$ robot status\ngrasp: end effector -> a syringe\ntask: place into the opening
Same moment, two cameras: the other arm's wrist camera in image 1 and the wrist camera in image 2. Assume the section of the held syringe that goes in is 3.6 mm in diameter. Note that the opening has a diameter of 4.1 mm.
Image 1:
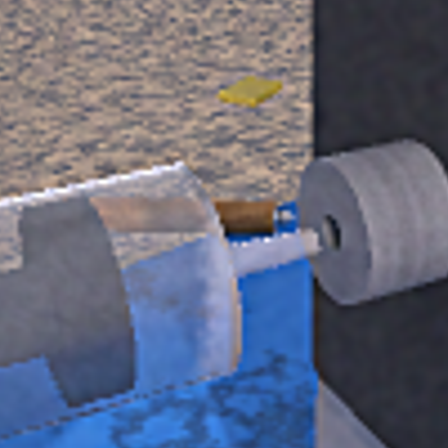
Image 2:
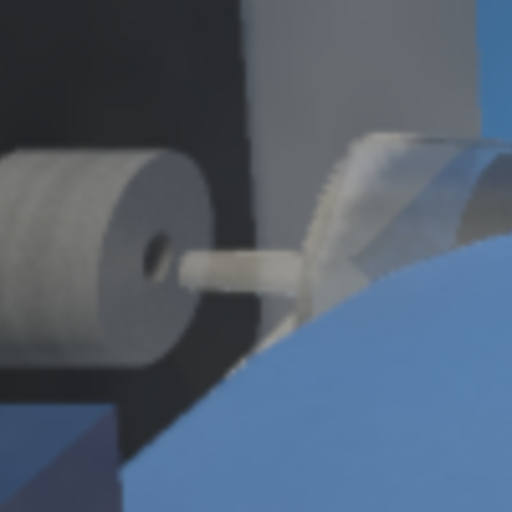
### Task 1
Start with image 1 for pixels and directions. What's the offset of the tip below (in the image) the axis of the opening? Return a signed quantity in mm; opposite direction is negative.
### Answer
0.5

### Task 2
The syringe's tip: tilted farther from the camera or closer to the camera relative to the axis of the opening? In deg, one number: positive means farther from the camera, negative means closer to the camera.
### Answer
-3

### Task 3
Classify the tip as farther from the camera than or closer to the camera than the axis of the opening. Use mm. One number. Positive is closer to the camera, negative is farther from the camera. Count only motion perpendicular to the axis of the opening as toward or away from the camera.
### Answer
-2.3

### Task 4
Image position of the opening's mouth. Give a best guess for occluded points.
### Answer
x=332, y=232

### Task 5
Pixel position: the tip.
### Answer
x=313, y=241

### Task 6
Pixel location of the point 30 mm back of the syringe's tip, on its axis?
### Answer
x=48, y=307

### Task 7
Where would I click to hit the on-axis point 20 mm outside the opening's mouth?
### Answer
x=164, y=275

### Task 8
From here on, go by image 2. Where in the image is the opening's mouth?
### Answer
x=157, y=257

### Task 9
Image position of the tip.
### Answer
x=187, y=269

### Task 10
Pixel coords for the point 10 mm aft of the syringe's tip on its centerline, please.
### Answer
x=311, y=274

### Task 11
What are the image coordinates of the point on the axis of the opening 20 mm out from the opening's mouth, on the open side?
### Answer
x=406, y=258

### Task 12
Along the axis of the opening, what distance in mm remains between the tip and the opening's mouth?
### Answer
1.4 mm

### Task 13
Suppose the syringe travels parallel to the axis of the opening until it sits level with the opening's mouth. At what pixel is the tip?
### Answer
x=170, y=269

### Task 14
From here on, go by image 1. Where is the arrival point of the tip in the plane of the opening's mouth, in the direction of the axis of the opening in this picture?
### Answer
x=324, y=238
